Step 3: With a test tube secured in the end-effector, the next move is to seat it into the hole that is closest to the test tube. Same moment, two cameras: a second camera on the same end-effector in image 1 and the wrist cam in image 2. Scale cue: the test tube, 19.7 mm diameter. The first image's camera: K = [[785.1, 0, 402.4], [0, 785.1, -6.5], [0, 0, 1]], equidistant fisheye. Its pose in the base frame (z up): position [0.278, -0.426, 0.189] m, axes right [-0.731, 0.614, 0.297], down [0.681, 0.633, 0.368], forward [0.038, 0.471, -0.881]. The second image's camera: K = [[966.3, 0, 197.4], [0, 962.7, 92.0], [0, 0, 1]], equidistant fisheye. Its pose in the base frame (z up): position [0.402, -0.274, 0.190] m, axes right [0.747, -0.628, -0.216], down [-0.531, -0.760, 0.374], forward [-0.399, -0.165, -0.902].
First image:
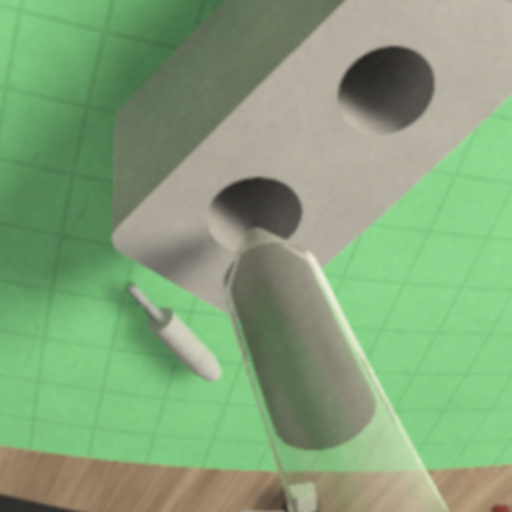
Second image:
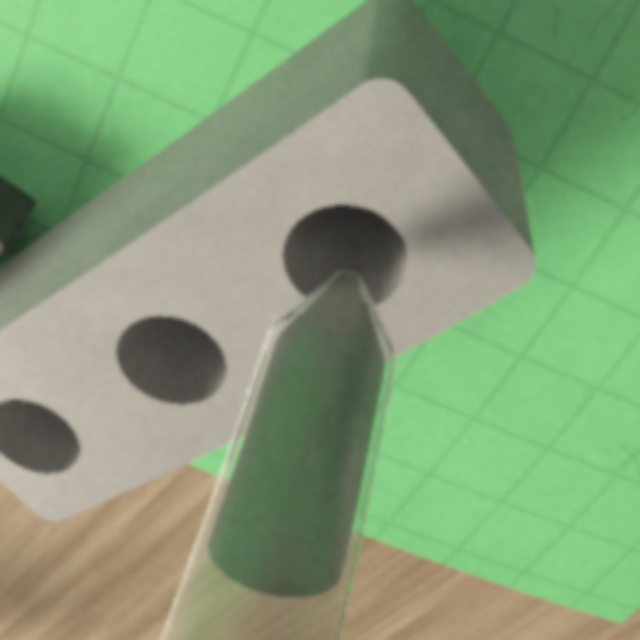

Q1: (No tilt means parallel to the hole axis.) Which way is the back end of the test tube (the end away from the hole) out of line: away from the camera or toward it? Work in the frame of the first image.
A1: Toward it
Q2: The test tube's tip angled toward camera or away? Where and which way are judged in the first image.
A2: away
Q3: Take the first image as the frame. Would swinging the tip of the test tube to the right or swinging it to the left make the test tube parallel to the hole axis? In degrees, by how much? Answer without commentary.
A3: Right, 4.0 degrees
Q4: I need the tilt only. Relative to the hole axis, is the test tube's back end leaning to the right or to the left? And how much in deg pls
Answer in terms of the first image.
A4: Right, 4.0 degrees
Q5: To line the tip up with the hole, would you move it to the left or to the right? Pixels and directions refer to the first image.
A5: Right
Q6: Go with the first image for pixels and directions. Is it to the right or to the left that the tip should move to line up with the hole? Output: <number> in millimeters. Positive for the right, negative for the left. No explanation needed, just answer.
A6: 1.1
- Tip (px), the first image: (254, 237)
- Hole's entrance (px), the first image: (254, 216)
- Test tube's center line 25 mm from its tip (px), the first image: (280, 305)
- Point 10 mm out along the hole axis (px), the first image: (261, 244)
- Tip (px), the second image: (348, 281)
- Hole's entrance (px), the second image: (345, 259)
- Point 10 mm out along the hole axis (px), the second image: (339, 292)
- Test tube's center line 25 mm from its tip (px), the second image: (321, 390)
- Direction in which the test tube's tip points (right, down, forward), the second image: [0.27, -0.48, 0.84]
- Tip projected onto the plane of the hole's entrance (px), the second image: (351, 258)
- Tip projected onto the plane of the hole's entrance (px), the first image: (250, 218)
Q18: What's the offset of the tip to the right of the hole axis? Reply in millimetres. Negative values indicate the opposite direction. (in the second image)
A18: 1.1
